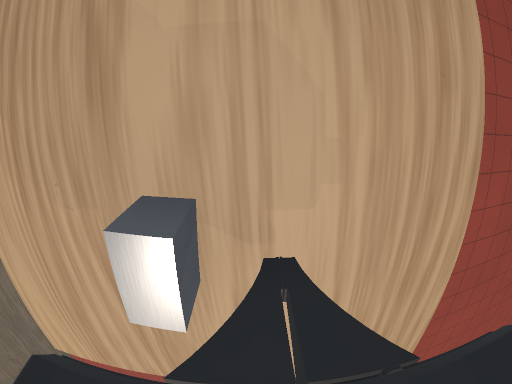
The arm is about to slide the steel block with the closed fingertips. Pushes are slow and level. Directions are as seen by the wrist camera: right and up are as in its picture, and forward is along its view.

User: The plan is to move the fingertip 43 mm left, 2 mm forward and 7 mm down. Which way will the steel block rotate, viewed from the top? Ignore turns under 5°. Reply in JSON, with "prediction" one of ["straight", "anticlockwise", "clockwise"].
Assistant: {"prediction": "clockwise"}

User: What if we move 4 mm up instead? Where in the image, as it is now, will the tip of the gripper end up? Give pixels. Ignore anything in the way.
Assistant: [278, 253]

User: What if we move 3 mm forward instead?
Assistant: [278, 261]

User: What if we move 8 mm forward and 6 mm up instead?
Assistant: [277, 245]

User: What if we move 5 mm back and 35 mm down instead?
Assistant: [277, 338]

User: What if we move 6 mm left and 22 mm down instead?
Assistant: [263, 308]

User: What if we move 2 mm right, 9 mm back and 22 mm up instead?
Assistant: [286, 213]
